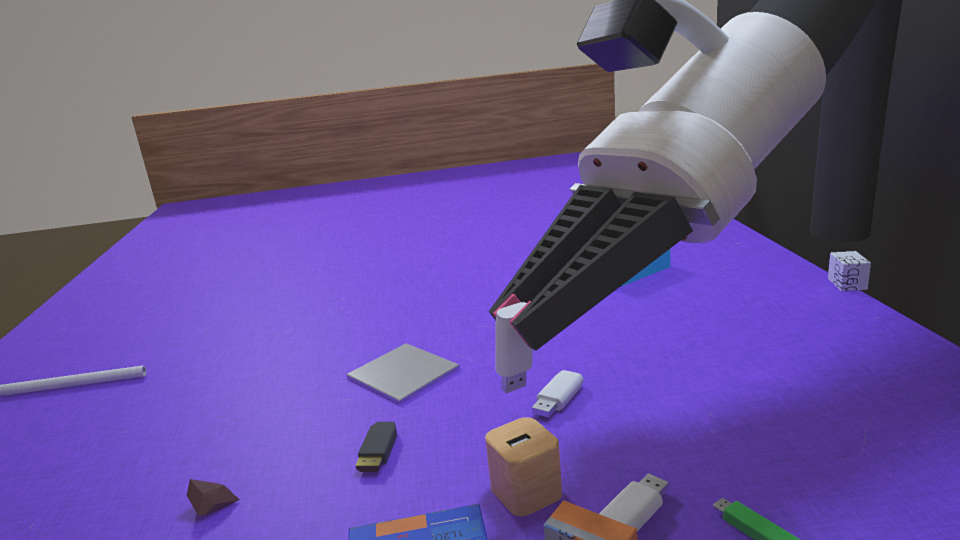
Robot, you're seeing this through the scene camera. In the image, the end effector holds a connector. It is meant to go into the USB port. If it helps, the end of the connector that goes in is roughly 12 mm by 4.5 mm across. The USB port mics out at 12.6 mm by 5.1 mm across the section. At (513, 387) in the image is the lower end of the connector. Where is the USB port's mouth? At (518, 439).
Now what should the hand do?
Swing the connector's back end 5° left and 8° away from the camera, pivoting on its tip. Then guide it straight in.
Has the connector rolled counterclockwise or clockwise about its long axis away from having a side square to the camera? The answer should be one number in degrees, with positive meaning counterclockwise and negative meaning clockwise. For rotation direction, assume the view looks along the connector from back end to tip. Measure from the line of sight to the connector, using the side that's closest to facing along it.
32
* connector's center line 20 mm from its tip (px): (514, 355)
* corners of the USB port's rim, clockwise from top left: (505, 441), (526, 433), (531, 437), (510, 446)
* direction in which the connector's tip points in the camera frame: [0.01, 0.88, 0.48]
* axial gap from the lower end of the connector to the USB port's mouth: 31.2 mm
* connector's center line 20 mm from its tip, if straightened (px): (510, 352)
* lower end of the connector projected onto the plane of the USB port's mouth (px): (518, 440)
